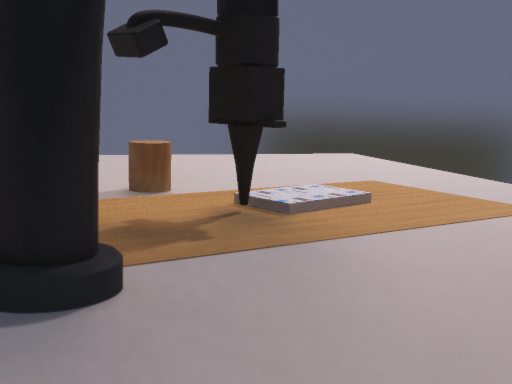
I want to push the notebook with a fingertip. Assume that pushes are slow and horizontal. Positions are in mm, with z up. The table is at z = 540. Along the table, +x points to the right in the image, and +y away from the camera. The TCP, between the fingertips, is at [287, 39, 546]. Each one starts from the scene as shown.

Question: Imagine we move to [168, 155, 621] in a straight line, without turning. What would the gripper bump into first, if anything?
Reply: Nothing

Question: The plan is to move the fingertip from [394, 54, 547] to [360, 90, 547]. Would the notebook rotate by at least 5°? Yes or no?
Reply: No

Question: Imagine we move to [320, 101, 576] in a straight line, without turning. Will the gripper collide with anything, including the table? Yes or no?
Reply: No
